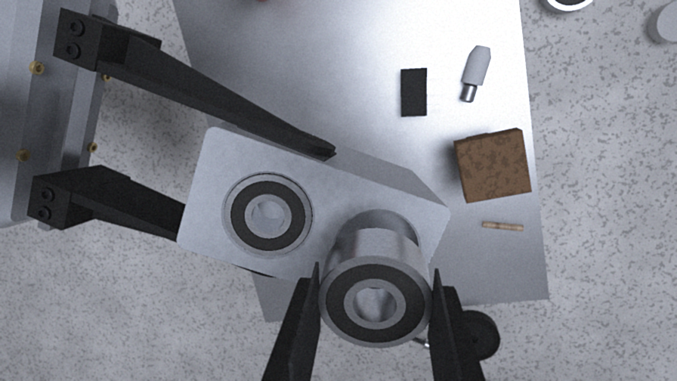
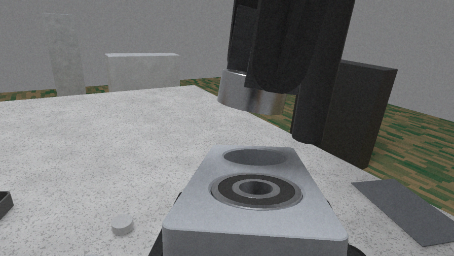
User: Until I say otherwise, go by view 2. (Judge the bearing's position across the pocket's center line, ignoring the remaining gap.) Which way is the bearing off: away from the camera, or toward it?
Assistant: toward

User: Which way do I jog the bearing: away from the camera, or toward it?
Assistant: away

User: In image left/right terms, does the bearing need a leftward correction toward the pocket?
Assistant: No

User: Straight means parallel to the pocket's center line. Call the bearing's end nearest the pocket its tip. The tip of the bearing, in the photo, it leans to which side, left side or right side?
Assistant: left

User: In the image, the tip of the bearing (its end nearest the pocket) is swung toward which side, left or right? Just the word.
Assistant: left

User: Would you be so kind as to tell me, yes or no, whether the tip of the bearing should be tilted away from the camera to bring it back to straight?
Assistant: No

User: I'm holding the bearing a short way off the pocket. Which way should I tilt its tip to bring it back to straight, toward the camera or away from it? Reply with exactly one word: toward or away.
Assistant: toward

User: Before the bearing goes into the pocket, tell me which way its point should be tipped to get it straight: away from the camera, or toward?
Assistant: Toward
